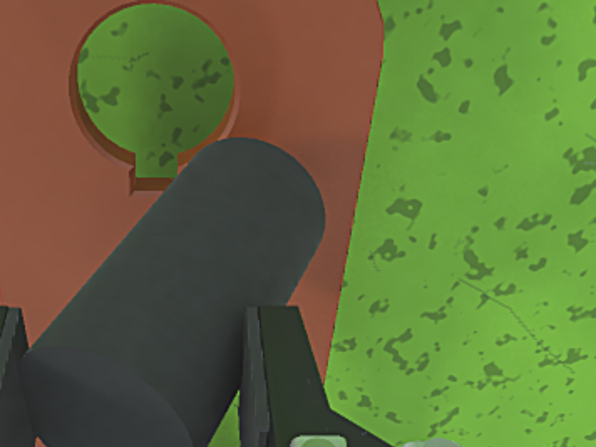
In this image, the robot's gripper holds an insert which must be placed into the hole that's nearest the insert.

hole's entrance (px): (154,94)
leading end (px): (250,210)
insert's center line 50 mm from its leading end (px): (142,366)
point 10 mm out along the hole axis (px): (153,112)
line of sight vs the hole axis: 19.0°
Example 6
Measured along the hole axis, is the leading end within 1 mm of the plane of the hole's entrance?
no
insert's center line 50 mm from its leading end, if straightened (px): (272,359)
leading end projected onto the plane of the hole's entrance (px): (246,180)
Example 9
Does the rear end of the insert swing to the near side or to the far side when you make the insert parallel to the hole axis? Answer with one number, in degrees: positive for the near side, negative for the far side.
5.0
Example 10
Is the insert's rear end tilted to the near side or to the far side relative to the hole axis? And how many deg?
far side, 5.0°
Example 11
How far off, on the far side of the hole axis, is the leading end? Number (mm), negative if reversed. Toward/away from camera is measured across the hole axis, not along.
19.8
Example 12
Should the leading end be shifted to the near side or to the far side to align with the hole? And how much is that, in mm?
near side, 19.8 mm
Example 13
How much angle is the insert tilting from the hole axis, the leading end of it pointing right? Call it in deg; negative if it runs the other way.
24.8
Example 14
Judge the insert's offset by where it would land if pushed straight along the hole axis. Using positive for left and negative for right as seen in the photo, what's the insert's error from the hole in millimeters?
-18.7 mm
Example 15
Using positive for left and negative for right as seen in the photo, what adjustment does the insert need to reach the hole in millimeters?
+18.7 mm
